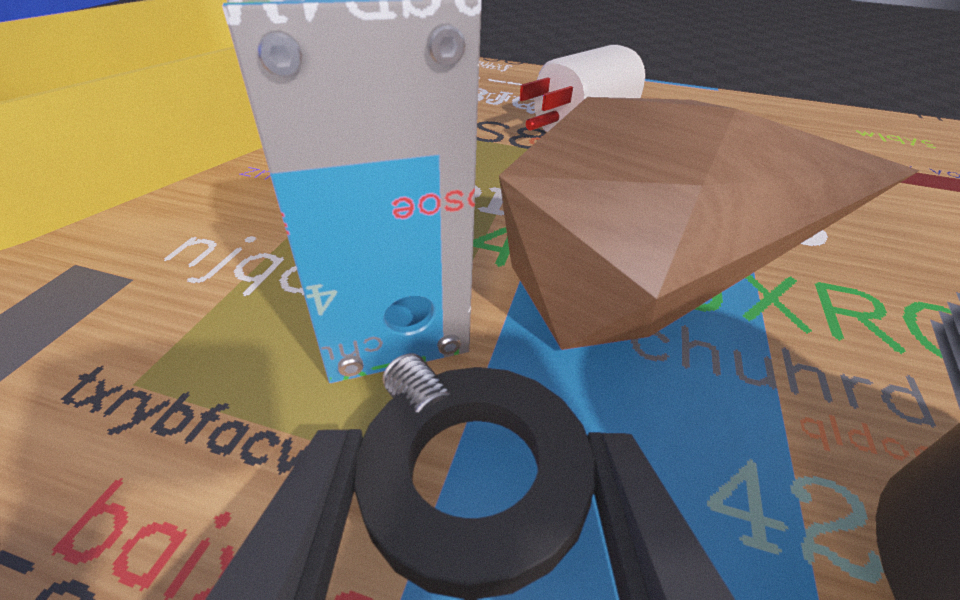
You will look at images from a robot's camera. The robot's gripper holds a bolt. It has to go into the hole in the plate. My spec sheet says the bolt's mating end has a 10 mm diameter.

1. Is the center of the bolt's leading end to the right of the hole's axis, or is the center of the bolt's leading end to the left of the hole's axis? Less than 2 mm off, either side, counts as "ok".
left
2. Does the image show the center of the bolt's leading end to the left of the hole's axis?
yes
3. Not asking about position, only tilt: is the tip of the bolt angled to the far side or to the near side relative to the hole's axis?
far side
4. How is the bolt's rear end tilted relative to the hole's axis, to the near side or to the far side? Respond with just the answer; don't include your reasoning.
near side
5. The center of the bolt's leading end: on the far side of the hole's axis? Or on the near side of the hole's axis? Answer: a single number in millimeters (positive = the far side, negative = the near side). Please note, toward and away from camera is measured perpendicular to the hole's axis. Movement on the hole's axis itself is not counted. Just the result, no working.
7
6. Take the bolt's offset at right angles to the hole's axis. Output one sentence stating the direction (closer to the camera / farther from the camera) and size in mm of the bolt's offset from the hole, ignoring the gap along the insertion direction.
The bolt is 7 mm farther from the camera.
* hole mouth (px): (410, 316)
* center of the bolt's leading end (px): (402, 371)
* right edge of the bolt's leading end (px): (422, 360)
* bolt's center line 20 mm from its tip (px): (453, 436)
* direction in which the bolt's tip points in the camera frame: [-0.57, -0.50, 0.65]
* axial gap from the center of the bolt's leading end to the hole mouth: 9 mm
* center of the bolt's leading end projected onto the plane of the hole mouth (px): (395, 342)
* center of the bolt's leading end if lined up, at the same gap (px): (418, 344)
